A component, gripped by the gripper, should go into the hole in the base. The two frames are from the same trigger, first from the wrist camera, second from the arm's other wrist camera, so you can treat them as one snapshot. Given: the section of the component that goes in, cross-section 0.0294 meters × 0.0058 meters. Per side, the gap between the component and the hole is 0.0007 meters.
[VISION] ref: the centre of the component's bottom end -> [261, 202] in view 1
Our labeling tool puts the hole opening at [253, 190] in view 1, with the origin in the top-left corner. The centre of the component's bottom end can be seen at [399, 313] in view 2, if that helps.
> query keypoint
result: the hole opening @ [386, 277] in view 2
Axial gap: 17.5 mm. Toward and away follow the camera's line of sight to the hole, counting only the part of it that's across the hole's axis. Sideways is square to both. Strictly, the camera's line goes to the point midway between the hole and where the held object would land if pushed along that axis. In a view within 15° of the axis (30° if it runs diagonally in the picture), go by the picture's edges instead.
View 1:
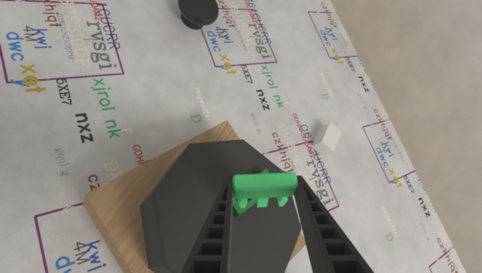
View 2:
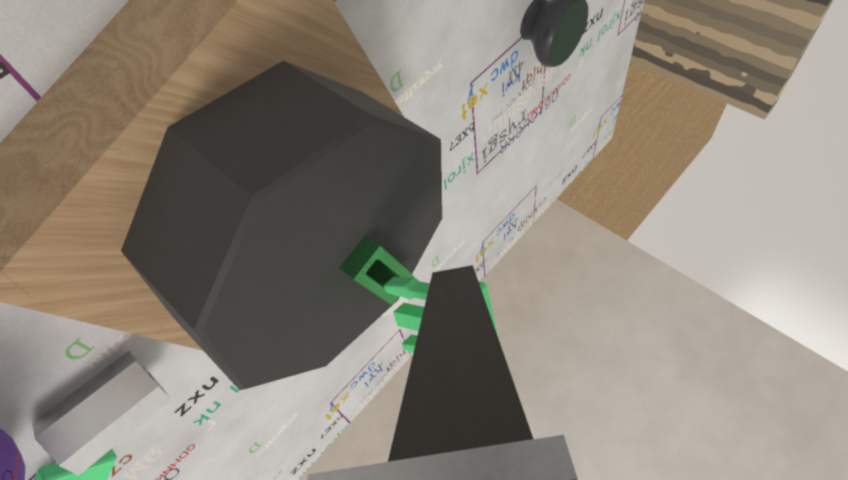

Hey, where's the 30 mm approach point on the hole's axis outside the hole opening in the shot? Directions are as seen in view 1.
[277, 179]
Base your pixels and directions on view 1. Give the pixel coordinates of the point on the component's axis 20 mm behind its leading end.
[263, 191]
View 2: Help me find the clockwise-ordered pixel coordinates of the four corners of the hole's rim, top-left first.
[377, 257], [406, 281], [394, 295], [364, 273]
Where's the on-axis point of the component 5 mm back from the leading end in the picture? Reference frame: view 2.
[410, 316]
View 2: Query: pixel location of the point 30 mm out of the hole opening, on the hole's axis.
[447, 326]
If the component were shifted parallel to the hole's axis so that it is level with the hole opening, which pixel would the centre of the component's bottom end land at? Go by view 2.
[363, 284]
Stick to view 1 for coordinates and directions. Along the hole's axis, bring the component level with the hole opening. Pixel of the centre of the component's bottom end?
[248, 207]
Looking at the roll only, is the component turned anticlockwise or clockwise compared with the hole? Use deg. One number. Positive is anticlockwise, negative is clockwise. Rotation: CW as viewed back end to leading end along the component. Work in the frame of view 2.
-36
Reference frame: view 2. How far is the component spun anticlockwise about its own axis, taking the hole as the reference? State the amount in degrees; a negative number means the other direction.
-36
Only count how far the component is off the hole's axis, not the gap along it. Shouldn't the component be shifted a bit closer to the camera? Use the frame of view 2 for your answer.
No
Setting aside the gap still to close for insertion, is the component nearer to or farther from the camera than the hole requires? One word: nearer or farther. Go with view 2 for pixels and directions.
nearer
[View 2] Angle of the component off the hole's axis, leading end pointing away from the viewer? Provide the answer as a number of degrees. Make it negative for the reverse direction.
19
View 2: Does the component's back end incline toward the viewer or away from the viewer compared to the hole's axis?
Toward
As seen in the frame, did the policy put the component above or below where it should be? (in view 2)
Below
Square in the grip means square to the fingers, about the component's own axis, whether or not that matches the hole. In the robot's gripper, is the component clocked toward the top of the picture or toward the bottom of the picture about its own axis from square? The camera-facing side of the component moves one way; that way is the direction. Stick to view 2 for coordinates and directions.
Down
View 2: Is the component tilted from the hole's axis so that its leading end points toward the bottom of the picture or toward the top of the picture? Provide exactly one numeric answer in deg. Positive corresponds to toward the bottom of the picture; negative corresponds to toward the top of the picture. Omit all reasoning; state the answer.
20
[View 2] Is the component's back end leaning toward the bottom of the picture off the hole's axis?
No
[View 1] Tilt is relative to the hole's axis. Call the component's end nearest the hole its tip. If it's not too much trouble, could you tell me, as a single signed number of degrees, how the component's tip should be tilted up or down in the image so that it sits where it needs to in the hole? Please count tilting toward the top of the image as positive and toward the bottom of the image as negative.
+16°
